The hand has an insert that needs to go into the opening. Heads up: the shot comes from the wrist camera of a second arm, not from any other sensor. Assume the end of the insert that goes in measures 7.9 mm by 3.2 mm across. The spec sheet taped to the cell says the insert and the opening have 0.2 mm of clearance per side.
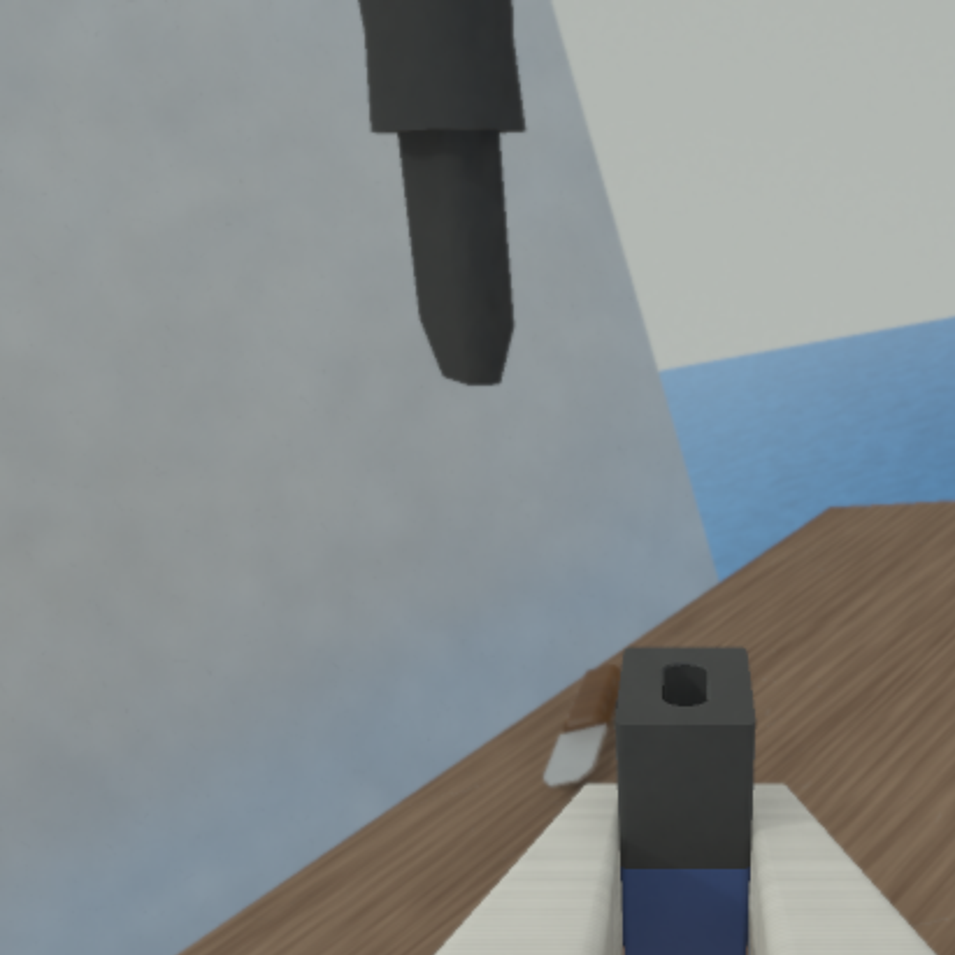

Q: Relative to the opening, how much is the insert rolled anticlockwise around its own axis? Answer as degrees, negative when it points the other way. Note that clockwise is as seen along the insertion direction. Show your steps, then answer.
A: Across its leading end, its midline runs from (454,381) to (488,377)
Matched to the opening, that would run from (453,379) to (489,379)
So it's rolled about 34° anticlockwise
=> 34

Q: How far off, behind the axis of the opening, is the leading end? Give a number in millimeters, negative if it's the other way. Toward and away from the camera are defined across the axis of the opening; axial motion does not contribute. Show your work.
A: Leading end at (471,379), opening at (685,683)
Gap along the axis ≈ 24.5 mm
Pushed straight in, it lands at (509,764)
Its miss has a component of 74.7 px toward the viewer
Scale that way ≈ 5.94 px/mm
Offset = 74.7 / 5.94 = 12.6 mm
=> -12.6

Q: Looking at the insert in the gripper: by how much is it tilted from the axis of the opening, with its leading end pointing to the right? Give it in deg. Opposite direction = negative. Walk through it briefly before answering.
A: Leading end at (471,379)
10 mm back along its center line: (451,170)
If it were straight, that would be at (451,170)
The difference has a component of 0.0 px to the left
At about 19.75 px/mm, that's 0.0 / 19.75 = 0.0 mm
Its back end leans asin(0.0 / 10) = 0° that way
=> 0

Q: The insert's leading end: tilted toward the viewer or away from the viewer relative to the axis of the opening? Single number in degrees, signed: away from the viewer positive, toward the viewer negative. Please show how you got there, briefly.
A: Leading end at (471,379)
10 mm back along its center line: (451,170)
If it were straight, that would be at (451,170)
The difference has a component of 0.0 px away from the viewer
At about 1.96 px/mm, that's 0.0 / 1.96 = 0.0 mm
Its back end leans asin(0.0 / 10) = 0° that way
=> 0

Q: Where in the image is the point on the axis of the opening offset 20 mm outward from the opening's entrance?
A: (685,415)
